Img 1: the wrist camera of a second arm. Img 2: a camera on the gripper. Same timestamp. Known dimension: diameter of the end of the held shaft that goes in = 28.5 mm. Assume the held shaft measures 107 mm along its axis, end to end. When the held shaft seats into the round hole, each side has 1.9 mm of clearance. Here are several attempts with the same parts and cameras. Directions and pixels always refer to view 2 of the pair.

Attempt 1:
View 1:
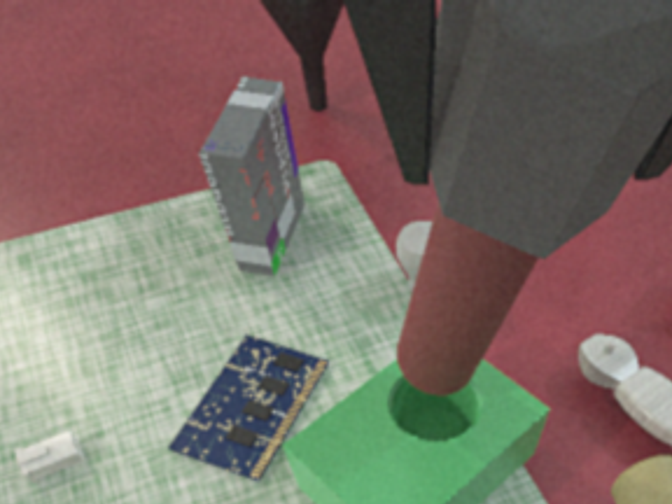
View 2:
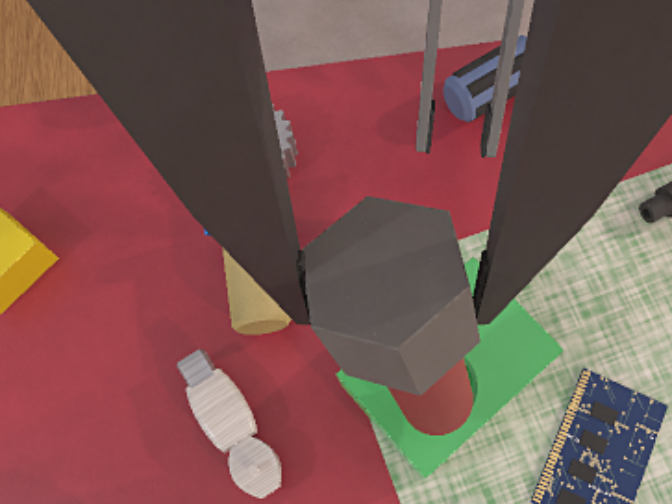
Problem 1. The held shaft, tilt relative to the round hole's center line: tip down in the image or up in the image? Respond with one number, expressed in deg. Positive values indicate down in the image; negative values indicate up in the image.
+10.5
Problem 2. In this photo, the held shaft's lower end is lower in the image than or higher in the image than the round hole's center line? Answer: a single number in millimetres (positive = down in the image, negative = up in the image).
+8.0
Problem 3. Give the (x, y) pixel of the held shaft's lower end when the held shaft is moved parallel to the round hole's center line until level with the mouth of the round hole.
[434, 404]
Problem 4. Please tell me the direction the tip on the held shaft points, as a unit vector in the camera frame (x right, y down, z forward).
[0.19, 0.44, 0.88]

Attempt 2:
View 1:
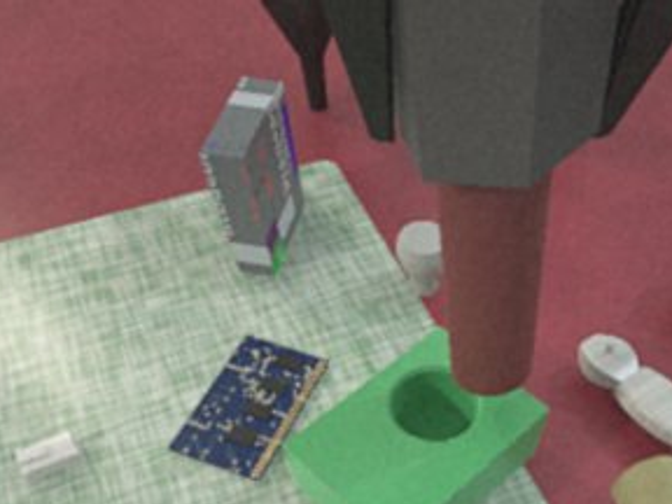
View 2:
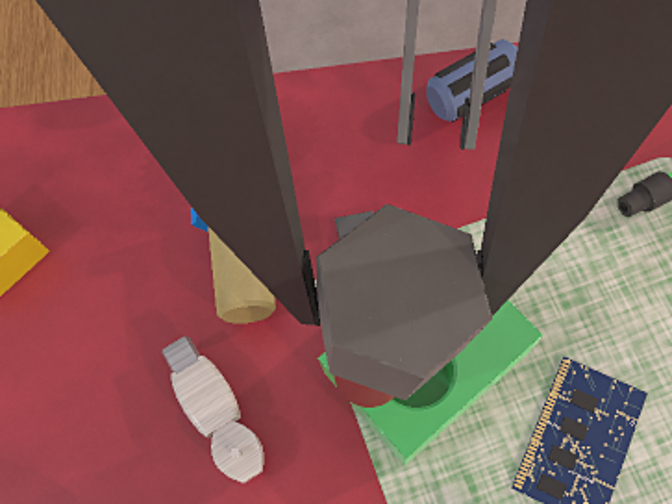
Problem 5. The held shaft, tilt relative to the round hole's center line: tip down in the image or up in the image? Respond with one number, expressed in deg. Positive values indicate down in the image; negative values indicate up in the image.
-1.7
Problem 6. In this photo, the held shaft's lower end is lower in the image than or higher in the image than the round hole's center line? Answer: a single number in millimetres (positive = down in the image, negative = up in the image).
+4.4
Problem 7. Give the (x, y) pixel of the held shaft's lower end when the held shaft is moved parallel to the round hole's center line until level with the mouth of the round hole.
[370, 379]
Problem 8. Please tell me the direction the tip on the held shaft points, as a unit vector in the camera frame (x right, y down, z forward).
[-0.12, 0.30, 0.95]

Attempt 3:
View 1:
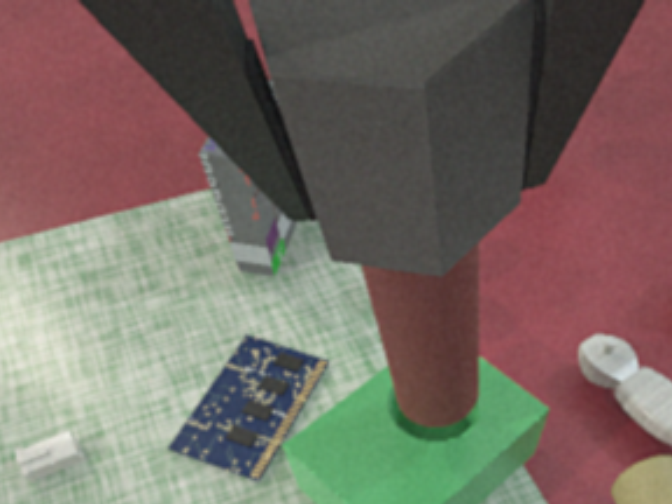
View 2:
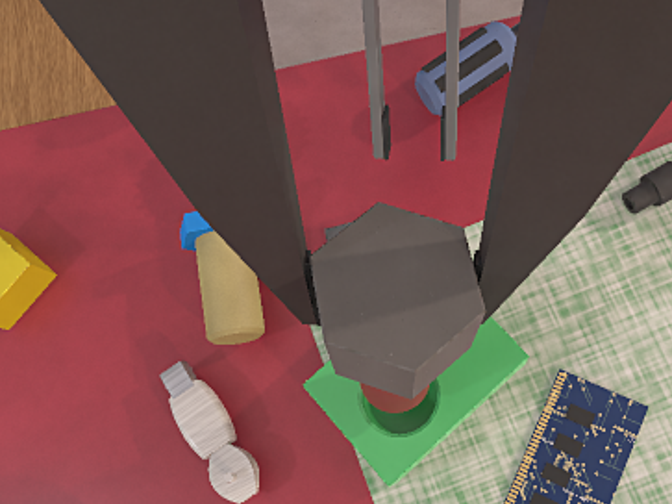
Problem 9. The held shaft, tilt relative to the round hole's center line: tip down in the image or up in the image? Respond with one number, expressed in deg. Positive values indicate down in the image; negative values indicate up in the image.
+6.9
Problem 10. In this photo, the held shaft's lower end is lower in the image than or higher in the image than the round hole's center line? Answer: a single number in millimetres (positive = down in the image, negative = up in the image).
-5.9
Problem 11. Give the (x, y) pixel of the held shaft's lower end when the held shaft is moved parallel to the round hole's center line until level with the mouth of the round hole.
[398, 381]
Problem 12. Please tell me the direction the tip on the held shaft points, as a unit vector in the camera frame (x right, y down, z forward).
[0.00, 0.33, 0.95]

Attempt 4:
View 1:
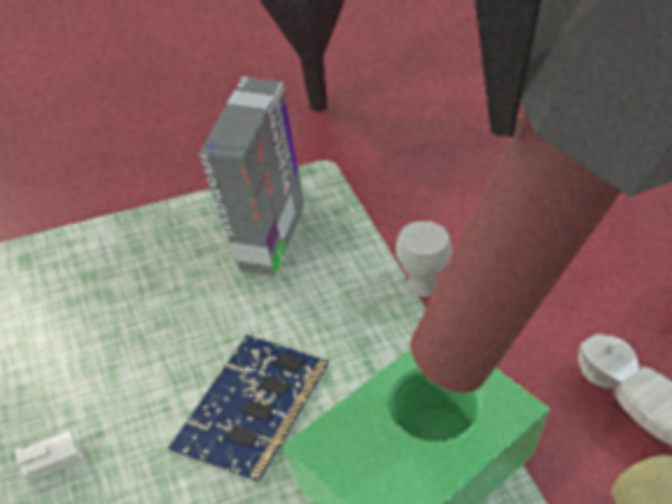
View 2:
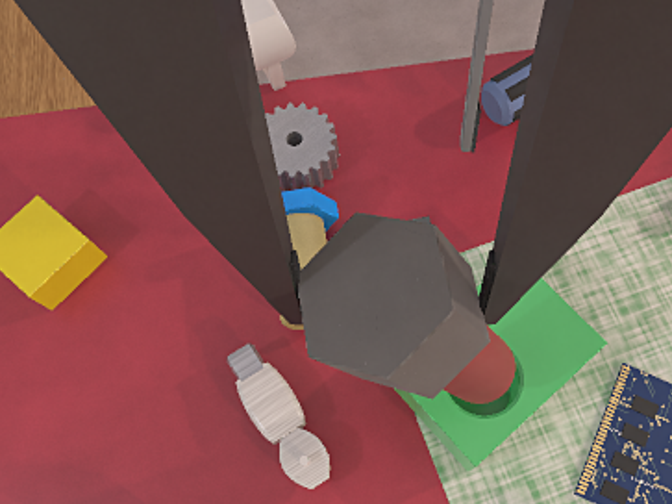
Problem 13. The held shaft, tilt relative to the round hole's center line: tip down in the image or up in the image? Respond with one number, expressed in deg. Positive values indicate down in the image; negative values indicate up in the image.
-1.1
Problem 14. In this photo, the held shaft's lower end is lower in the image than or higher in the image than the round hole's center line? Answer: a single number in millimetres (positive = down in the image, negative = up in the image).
+0.5
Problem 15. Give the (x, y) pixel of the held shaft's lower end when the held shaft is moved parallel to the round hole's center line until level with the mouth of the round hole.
[473, 378]
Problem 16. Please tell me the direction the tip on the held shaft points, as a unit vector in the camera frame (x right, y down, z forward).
[0.37, 0.27, 0.89]

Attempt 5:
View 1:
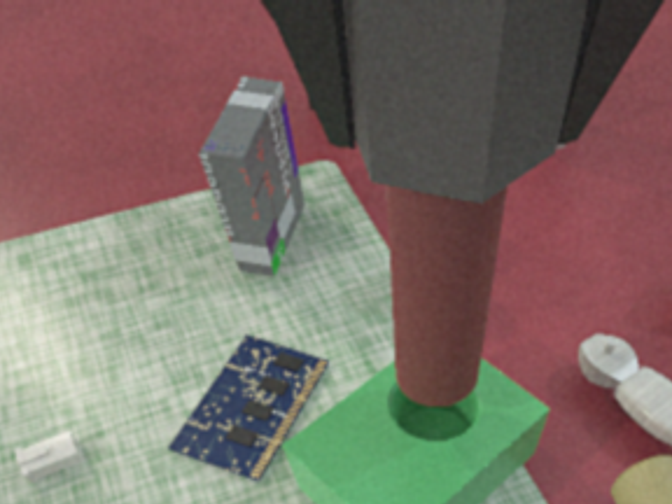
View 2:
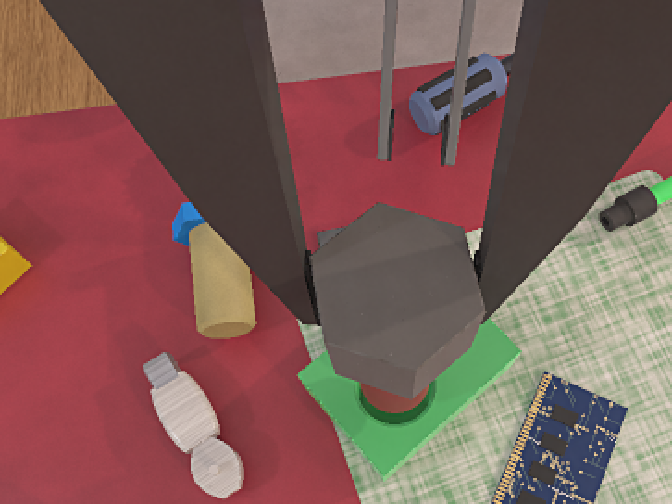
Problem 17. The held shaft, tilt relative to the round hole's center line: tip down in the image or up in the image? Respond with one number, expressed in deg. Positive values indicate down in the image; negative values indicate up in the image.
0.0
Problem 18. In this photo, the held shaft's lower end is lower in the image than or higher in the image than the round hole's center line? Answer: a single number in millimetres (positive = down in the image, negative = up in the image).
0.0
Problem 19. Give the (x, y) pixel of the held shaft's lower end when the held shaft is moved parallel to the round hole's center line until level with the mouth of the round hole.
[394, 385]
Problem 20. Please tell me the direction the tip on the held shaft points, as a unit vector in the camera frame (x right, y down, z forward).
[0.00, 0.33, 0.95]
